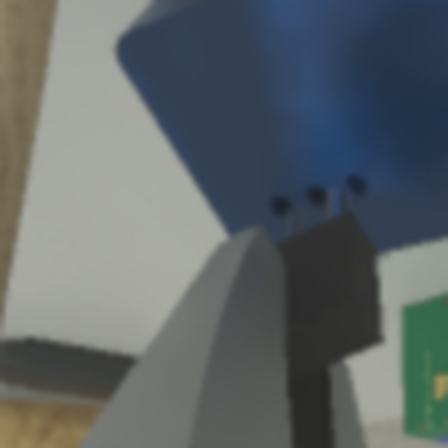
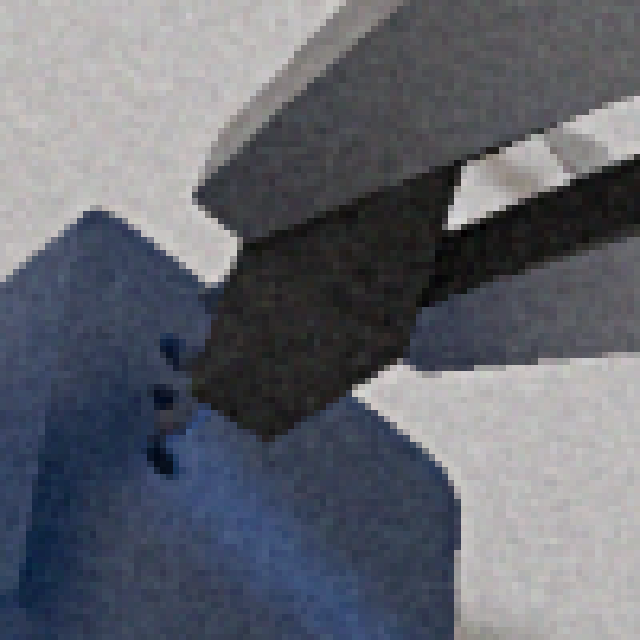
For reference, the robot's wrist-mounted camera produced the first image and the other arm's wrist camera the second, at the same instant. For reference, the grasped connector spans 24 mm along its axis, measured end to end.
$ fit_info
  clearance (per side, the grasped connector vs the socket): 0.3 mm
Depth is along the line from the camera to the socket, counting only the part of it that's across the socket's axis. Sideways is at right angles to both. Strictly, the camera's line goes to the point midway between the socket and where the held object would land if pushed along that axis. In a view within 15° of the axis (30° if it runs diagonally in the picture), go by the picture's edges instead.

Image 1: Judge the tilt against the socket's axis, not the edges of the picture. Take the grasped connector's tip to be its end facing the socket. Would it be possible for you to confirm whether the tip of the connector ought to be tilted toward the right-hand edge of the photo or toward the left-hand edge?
It ought to be tilted toward the right-hand edge.

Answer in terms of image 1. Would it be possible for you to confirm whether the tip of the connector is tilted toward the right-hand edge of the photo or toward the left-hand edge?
It is tilted toward the left-hand edge.

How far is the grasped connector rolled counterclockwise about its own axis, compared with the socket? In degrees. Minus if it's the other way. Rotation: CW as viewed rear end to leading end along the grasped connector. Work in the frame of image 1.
0

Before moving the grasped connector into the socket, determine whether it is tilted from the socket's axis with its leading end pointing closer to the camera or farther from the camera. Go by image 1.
farther

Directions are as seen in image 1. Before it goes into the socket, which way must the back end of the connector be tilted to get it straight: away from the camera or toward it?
The back end must be tilted 11° away from the camera.

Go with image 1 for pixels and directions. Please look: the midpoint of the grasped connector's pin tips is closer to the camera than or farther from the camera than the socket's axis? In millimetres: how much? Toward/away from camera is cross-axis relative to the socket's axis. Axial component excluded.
1.9 mm farther
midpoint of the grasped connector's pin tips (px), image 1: (296, 214)
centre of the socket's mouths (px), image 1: (317, 196)
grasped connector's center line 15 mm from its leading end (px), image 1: (295, 299)
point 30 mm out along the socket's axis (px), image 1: (211, 380)
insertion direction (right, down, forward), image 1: [0.35, -0.59, 0.73]
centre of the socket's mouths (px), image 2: (169, 404)
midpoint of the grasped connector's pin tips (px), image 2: (190, 362)
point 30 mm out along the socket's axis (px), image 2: (510, 143)
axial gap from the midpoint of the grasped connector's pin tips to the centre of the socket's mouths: 2.1 mm
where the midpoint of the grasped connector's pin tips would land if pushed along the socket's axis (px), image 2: (168, 379)
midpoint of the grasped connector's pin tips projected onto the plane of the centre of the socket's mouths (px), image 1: (302, 203)

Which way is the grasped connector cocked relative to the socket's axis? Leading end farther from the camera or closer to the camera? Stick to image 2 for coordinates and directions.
farther

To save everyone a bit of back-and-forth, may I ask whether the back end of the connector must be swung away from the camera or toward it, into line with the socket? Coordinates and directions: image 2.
Away

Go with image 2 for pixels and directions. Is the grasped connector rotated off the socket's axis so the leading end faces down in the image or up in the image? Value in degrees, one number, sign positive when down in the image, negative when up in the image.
-2
